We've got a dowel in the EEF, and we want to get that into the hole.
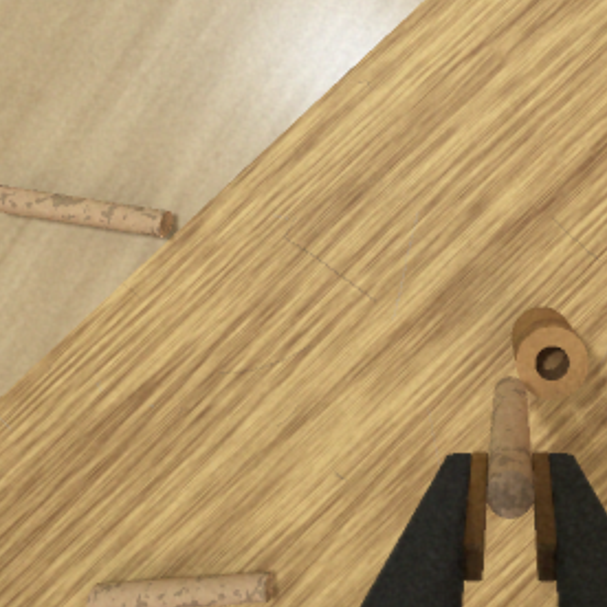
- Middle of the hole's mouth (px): (552, 363)
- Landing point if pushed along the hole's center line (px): (508, 381)
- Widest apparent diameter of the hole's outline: 35 px
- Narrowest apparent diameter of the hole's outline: 34 px
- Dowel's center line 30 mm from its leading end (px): (510, 478)
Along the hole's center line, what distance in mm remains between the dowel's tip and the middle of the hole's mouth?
Unclear when looking along the axis: about 0 to 11 mm. A side view would help.
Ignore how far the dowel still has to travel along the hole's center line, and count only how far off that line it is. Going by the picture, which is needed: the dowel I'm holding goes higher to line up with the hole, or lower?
higher
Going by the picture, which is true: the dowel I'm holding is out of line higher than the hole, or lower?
lower
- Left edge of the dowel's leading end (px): (493, 392)
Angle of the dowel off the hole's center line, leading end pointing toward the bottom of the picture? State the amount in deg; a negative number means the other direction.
-3
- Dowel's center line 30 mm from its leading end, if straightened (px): (518, 464)
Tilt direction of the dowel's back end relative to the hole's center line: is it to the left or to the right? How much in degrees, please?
Left, 2°
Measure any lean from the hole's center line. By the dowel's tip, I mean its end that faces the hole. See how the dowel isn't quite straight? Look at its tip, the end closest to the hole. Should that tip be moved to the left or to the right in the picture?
Left
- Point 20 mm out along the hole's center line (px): (565, 395)
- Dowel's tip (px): (510, 393)
